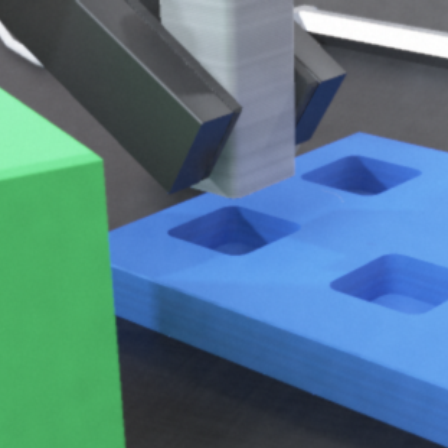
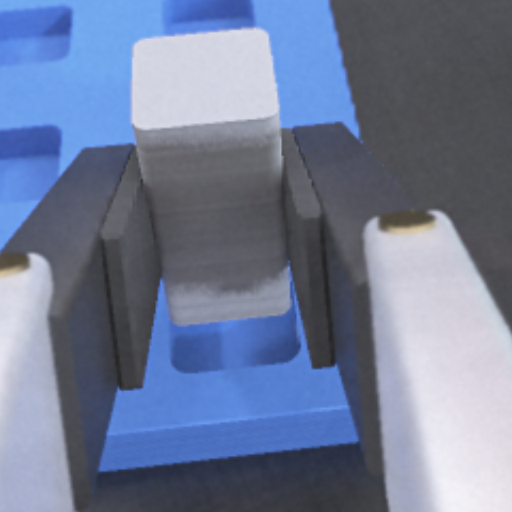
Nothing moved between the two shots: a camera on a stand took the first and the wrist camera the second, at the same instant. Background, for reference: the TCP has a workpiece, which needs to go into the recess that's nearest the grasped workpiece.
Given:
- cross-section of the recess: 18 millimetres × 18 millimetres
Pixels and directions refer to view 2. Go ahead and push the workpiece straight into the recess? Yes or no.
Yes. It's lined up and straight, so push it straight in.
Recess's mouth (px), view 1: [234, 229]
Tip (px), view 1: [232, 177]
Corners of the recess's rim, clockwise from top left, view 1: [160, 232], [231, 203], [308, 226], [237, 258]
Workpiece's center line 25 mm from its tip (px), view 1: [227, 28]
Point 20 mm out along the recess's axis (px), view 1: [230, 116]
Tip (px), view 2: [227, 272]
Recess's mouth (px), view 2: [232, 314]
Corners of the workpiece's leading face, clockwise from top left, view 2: [167, 234], [280, 222], [292, 313], [169, 327]
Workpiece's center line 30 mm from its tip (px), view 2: [206, 107]
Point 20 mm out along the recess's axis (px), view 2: [220, 220]
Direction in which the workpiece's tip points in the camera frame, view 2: [0.05, 0.75, 0.66]
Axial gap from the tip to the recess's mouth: 1.0 cm
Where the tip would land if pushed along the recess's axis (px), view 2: [232, 315]
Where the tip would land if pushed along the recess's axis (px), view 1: [234, 229]
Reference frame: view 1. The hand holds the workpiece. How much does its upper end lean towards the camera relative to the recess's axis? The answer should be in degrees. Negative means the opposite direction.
0
